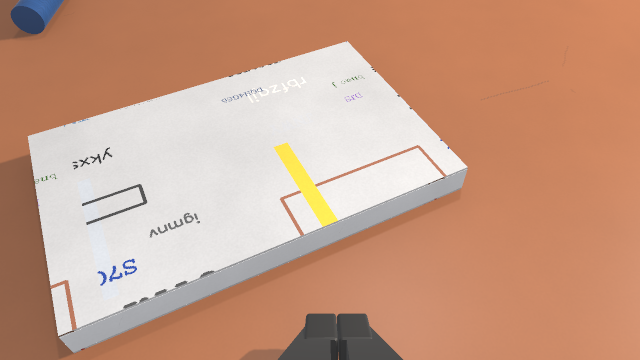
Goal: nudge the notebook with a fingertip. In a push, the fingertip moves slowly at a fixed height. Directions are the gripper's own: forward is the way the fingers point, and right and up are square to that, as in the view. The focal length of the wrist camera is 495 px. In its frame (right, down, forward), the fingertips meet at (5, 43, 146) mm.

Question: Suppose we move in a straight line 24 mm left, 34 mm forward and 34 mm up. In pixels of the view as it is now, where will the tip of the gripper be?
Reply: (265, 199)

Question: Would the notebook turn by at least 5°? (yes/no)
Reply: no

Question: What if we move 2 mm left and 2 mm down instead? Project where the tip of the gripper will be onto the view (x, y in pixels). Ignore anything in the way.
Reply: (329, 333)

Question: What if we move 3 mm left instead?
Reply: (327, 325)
